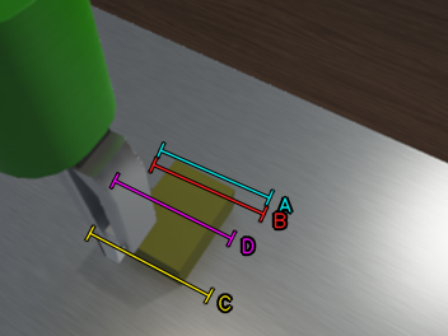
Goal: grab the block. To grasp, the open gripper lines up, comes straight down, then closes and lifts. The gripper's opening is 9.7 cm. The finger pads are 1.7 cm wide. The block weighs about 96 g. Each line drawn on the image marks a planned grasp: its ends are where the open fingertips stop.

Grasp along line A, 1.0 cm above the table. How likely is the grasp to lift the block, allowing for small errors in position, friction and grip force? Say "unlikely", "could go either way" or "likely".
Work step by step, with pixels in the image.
Open fingertips: (160, 150) and (269, 197)
Way in: clear.
Between the pads: nothing. They close 0.4 cm to the side of it.
Answer: unlikely
